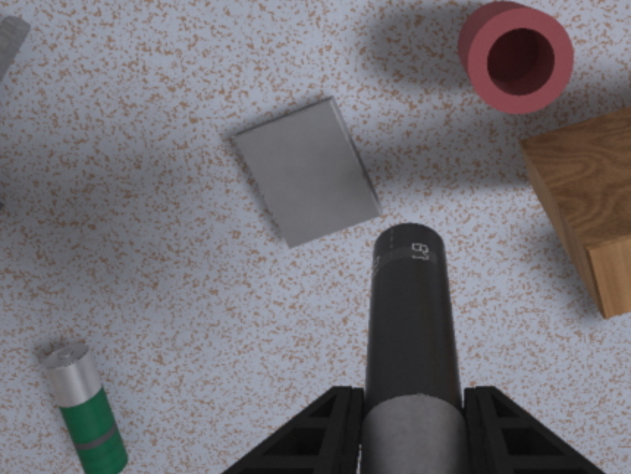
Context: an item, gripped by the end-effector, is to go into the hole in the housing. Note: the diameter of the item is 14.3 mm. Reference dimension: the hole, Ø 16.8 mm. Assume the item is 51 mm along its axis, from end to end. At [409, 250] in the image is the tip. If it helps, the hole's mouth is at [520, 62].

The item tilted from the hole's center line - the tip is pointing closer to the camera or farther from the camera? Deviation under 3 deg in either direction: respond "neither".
Closer
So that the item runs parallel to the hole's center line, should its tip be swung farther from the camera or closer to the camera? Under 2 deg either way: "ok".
Farther
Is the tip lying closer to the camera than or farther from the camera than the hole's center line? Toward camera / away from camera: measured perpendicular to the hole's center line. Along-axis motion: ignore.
Farther
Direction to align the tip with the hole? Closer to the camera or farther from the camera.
Closer
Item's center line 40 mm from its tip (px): [413, 437]
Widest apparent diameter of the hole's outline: 70 px
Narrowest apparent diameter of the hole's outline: 65 px
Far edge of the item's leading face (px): [421, 276]
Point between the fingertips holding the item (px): [413, 399]
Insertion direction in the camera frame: [0.00, -0.31, 0.95]
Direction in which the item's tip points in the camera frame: [-0.02, -0.48, 0.88]
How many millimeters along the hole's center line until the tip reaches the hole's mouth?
Unclear when looking along the axis: about 36 to 52 mm. A side view would help.
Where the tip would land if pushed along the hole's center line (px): [409, 179]
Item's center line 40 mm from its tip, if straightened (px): [408, 395]
